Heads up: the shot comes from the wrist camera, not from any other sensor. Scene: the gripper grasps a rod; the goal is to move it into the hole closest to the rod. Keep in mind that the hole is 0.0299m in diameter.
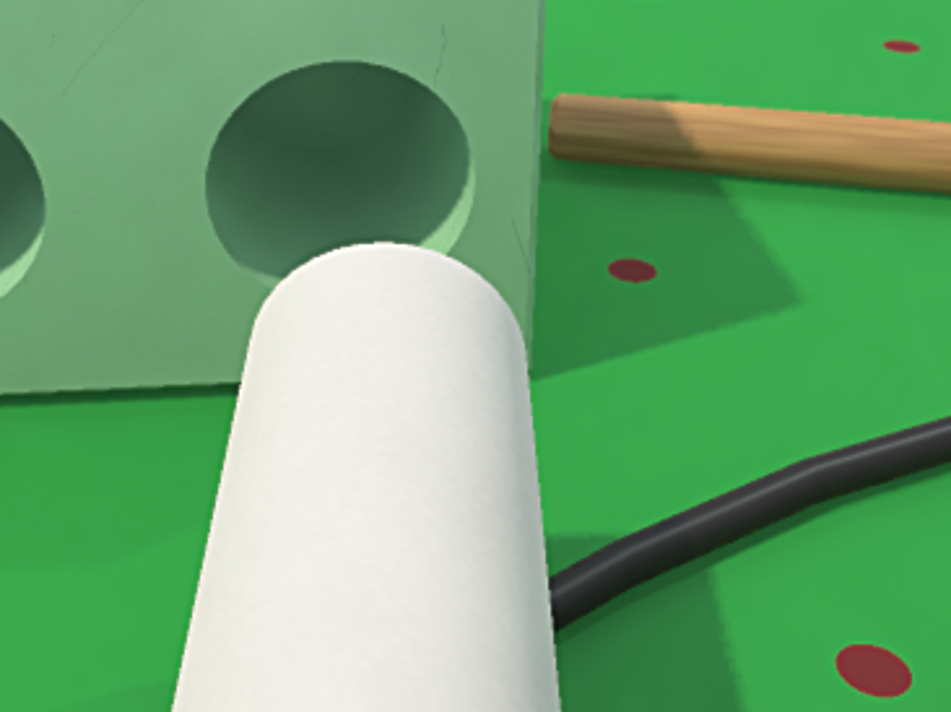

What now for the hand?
Swing the rod's back end 8 degrees to the right, pivoting on its tip. Then push it straight in.

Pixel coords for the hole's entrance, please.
[340, 186]

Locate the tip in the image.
[386, 364]

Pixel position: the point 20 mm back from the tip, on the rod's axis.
[378, 512]

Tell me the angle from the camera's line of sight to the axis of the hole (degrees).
27

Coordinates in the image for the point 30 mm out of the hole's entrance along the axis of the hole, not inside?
[365, 333]

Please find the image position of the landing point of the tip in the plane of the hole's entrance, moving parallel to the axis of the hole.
[352, 186]
